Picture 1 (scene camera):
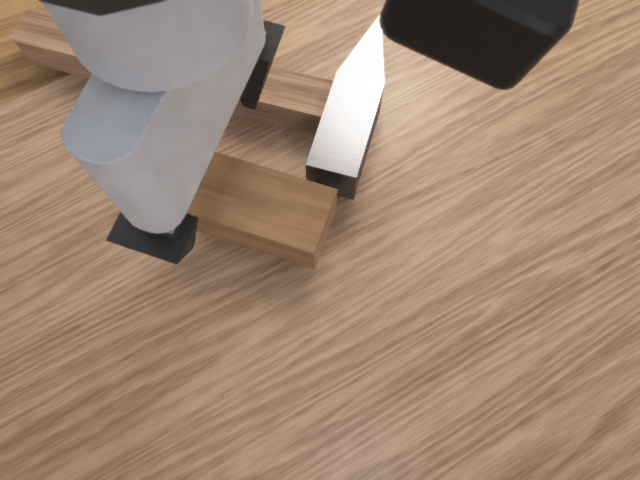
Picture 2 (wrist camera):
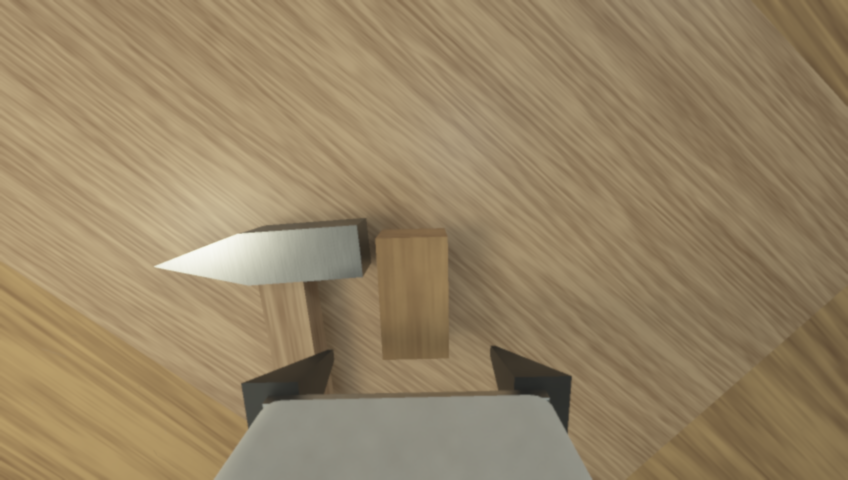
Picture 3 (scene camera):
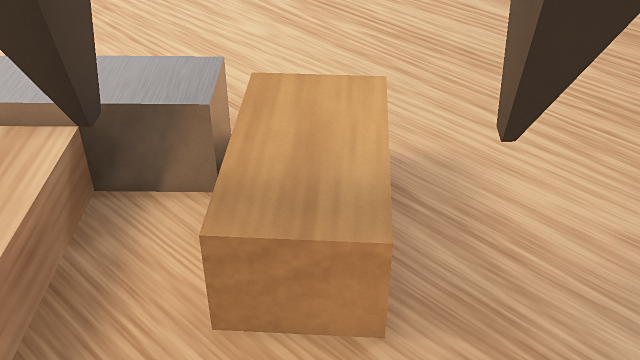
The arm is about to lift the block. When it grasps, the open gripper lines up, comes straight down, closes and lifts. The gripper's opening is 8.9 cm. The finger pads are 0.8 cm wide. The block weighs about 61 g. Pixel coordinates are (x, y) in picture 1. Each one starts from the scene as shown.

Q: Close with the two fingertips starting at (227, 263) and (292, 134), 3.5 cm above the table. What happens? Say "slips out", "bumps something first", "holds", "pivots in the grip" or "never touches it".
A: never touches it

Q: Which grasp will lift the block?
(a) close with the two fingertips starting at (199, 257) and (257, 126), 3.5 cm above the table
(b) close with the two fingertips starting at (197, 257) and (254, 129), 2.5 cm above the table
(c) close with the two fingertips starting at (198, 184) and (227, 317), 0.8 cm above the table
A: (b)

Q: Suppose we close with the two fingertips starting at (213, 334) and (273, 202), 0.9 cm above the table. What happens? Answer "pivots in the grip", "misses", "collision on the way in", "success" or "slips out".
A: collision on the way in
